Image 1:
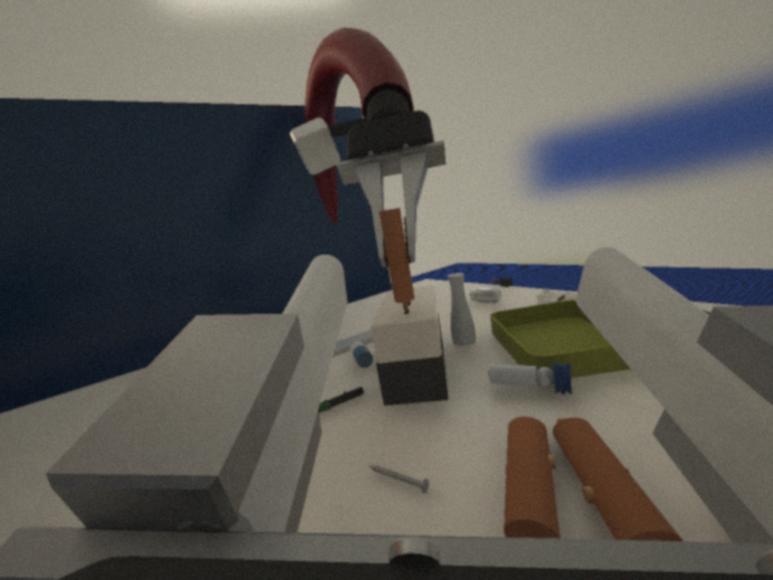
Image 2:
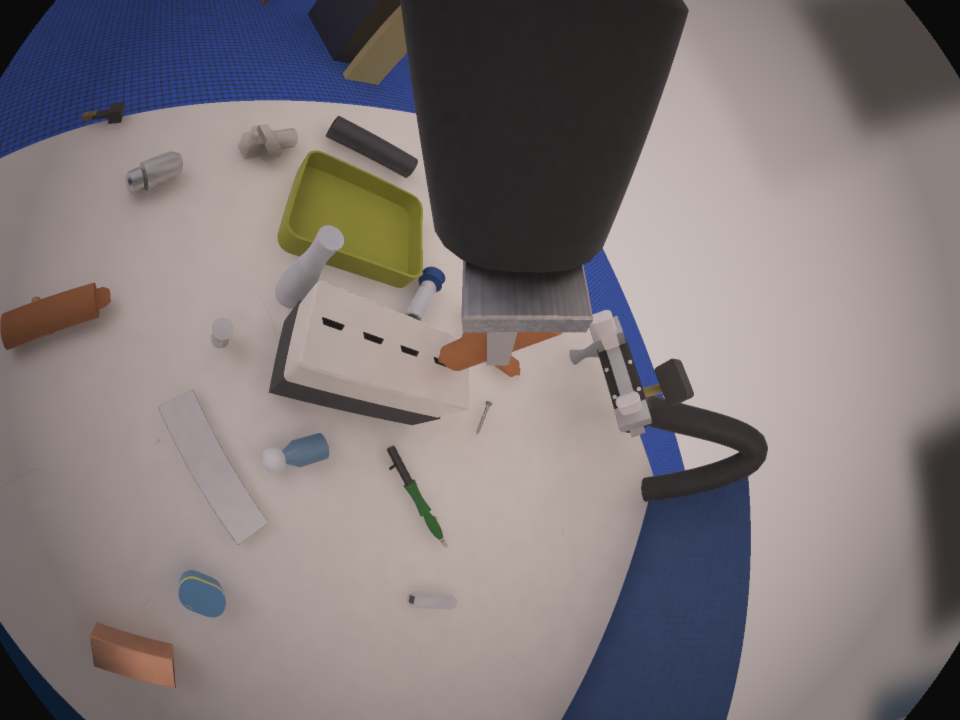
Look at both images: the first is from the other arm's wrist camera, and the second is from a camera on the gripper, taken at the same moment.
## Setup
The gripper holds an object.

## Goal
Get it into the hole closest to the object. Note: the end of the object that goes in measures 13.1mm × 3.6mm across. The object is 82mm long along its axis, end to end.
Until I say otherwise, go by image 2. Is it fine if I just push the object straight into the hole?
Yes. It's lined up and straight, so slide it straight in.
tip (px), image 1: (406, 310)
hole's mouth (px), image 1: (406, 311)
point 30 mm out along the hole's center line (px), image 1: (400, 276)
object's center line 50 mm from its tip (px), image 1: (396, 250)
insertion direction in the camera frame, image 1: [0.17, 0.96, 0.21]
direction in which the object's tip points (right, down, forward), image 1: [0.17, 0.96, 0.21]
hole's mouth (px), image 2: (441, 362)
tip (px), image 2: (442, 362)
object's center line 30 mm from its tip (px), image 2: (476, 348)
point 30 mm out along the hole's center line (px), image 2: (475, 348)
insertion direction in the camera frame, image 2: [-0.72, 0.27, 0.64]
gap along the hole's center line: 0.8 mm
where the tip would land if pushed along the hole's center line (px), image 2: (442, 362)
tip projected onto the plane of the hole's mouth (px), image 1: (406, 311)
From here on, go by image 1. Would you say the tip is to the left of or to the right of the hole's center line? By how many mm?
right, 0.1 mm
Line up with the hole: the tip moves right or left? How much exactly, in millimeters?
left, 0.1 mm
